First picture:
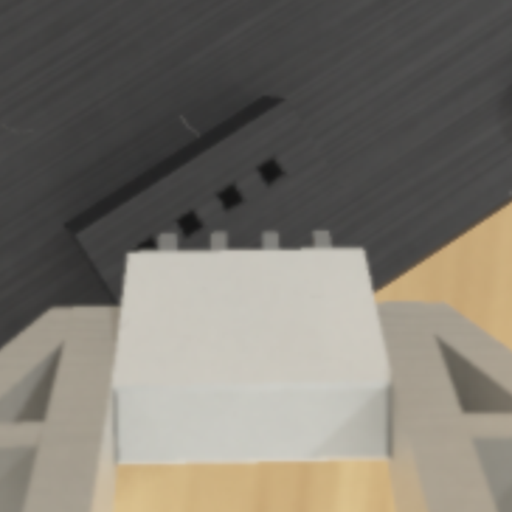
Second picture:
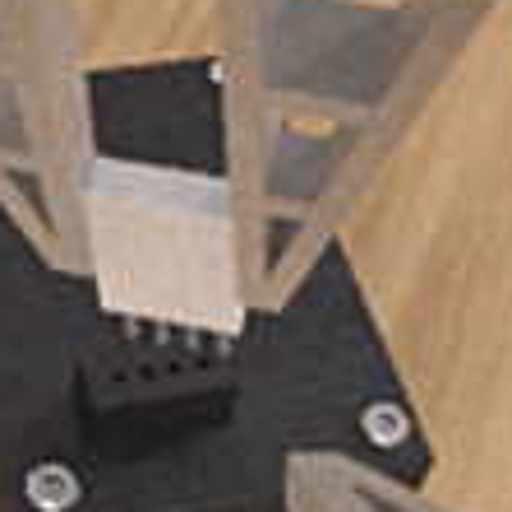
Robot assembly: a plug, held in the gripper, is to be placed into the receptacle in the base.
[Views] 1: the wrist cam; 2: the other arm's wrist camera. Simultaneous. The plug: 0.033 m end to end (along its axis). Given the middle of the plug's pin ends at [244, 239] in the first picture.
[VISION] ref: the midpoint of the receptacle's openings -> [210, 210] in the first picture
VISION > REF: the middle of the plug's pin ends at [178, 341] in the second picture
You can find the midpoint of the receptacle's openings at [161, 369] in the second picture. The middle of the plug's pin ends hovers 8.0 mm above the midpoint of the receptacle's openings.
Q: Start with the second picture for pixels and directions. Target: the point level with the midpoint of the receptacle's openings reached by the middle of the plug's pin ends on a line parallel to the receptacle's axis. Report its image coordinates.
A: [167, 381]
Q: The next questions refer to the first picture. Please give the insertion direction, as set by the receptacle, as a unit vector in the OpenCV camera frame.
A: [-0.19, 0.00, 0.98]
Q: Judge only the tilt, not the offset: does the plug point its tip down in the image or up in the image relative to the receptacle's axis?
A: Up
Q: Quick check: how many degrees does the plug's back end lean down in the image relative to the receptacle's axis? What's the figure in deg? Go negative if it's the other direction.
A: 12
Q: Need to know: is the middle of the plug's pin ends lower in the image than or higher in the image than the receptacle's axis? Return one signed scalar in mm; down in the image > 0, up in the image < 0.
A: 1.4
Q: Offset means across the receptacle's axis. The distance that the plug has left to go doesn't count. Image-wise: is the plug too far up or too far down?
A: Too far down
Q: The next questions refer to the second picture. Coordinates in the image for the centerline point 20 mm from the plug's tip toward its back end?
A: [170, 254]
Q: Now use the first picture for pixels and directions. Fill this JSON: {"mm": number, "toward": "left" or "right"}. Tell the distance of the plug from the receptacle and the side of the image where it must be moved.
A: {"mm": 1.1, "toward": "left"}
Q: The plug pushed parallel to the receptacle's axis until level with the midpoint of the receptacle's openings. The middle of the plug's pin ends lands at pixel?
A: [225, 229]
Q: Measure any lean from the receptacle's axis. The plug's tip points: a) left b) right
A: b
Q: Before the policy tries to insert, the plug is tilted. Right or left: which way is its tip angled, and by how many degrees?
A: Right, 9 degrees
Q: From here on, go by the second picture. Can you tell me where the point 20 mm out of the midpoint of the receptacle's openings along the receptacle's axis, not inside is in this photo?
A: [190, 263]
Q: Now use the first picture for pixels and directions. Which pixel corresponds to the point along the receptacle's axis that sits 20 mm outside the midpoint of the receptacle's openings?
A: [260, 234]
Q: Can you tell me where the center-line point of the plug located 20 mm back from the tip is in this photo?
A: [249, 340]
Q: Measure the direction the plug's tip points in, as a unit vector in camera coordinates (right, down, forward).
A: [-0.03, -0.22, 0.98]
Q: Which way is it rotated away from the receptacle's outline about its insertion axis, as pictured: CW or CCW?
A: CW
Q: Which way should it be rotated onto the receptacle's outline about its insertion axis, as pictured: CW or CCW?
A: CCW
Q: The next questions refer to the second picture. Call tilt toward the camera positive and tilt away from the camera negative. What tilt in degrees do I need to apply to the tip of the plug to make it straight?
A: +12°
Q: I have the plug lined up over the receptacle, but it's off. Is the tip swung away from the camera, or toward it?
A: Away from the camera.
